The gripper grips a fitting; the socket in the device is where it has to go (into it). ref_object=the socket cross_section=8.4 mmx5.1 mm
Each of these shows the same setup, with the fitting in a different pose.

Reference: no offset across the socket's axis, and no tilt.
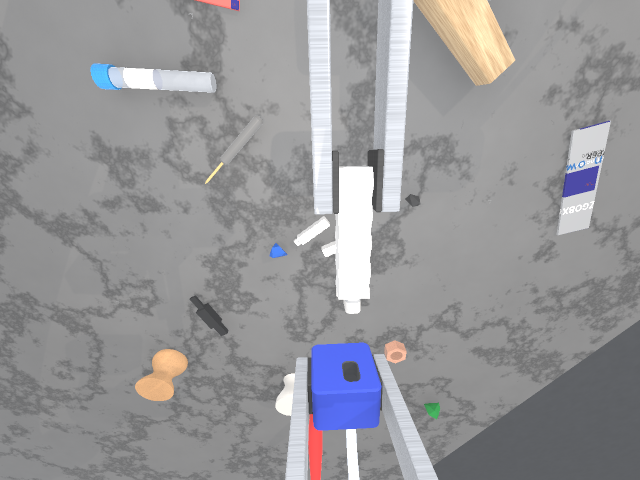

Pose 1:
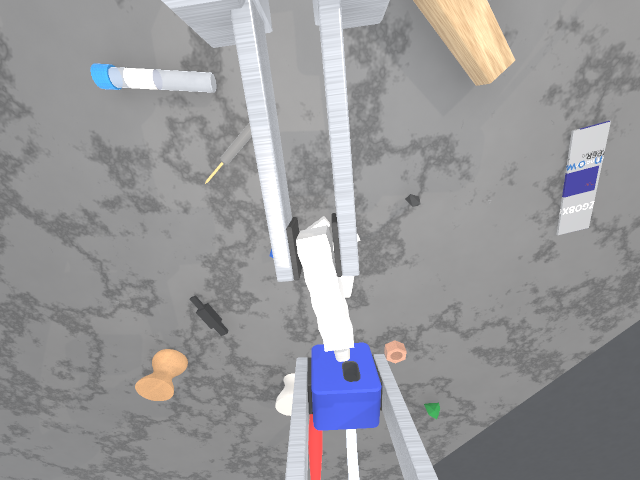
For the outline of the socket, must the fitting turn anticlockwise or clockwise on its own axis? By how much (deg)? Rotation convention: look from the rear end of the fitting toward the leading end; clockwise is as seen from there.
6 deg anticlockwise

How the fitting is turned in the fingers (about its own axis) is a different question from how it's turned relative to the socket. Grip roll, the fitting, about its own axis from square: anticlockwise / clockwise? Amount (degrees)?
2 deg clockwise

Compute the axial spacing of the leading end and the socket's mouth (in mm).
8.4

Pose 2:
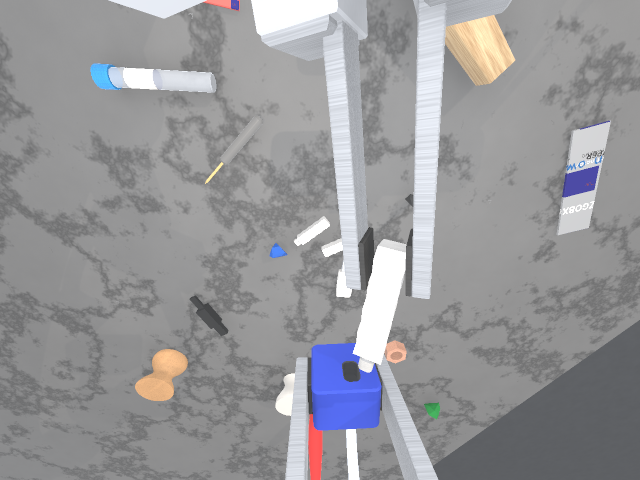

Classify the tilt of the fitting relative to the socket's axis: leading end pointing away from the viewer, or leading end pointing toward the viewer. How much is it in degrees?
3 deg toward

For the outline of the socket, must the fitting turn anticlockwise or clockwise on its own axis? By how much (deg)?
25 deg anticlockwise

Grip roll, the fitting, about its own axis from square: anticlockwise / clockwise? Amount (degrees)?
1 deg anticlockwise

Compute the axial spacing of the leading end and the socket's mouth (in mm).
3.3

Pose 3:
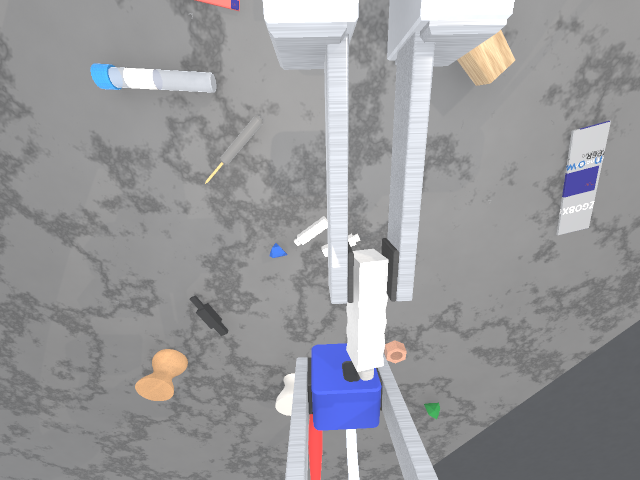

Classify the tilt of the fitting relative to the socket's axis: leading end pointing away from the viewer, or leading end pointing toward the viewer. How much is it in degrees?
0 deg

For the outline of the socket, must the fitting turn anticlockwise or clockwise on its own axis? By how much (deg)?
12 deg clockwise

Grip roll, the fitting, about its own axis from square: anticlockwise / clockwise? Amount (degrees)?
12 deg anticlockwise

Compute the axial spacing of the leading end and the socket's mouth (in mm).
0.1

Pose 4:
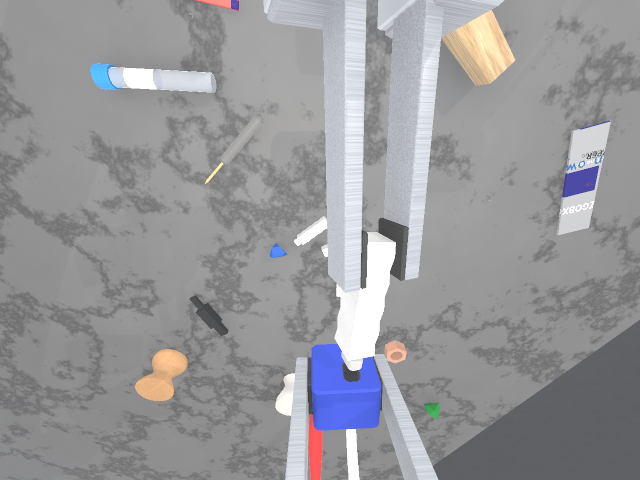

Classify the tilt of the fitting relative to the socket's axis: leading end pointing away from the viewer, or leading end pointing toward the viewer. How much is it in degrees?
1 deg toward

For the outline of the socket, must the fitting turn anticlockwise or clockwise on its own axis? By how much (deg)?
18 deg clockwise

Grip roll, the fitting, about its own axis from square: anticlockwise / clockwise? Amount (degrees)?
0 deg

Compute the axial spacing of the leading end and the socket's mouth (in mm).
6.8

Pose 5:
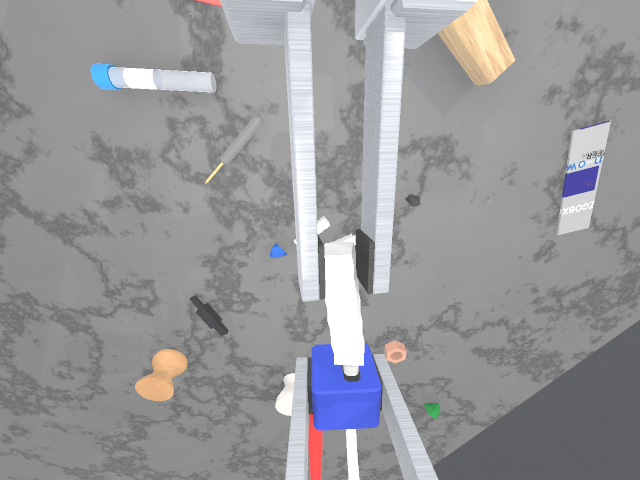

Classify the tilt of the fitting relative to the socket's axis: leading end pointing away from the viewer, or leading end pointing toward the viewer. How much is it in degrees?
3 deg away

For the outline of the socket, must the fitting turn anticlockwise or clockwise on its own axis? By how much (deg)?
12 deg anticlockwise

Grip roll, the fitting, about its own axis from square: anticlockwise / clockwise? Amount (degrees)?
19 deg clockwise

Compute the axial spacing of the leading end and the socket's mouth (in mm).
3.9

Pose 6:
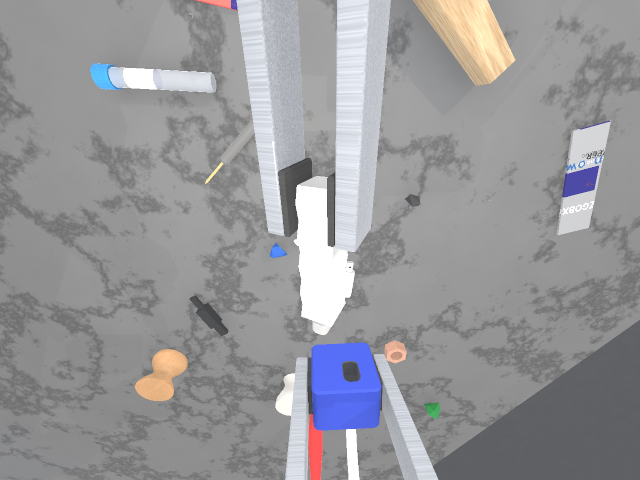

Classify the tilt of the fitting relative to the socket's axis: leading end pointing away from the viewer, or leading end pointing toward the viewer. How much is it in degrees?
9 deg away

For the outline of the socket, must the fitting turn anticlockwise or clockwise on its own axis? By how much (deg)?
28 deg anticlockwise

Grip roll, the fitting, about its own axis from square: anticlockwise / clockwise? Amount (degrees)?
0 deg

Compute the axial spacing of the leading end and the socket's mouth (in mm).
22.9

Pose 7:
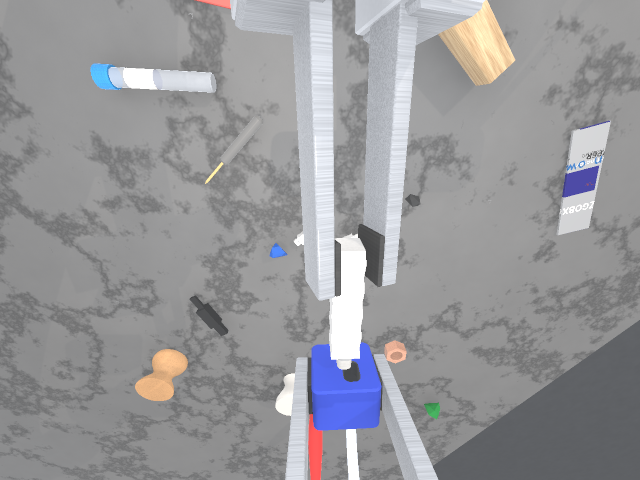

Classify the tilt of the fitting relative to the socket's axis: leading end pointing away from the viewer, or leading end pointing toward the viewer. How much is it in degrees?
4 deg away

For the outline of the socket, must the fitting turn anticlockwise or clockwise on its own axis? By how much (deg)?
0 deg

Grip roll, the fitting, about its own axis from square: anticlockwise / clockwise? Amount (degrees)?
18 deg clockwise

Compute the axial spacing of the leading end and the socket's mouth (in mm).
4.6
